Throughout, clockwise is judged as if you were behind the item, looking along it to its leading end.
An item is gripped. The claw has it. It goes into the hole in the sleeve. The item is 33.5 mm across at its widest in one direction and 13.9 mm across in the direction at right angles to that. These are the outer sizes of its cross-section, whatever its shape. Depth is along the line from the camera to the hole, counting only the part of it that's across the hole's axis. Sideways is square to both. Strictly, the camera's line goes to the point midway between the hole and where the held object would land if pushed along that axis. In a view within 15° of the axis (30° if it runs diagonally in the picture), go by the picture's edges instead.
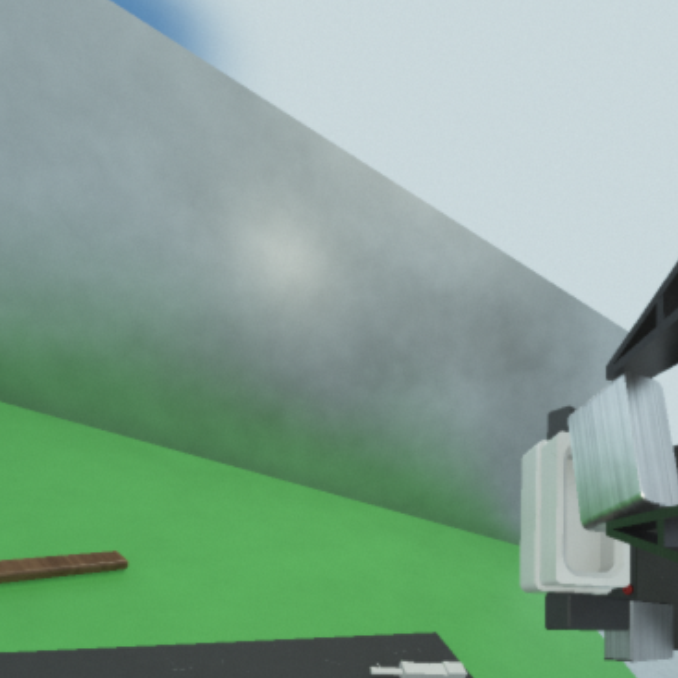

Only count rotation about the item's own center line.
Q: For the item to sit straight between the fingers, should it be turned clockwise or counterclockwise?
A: Counterclockwise
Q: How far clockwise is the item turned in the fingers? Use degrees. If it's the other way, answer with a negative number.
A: 2
